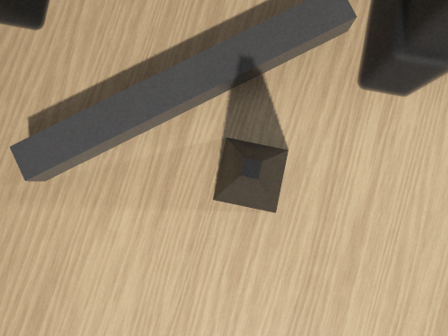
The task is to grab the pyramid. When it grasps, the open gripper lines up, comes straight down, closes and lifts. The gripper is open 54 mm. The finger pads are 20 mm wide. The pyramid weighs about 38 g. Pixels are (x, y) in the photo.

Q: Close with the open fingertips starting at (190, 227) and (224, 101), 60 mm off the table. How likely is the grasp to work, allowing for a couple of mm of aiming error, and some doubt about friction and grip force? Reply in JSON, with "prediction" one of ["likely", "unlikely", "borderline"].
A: {"prediction": "borderline"}
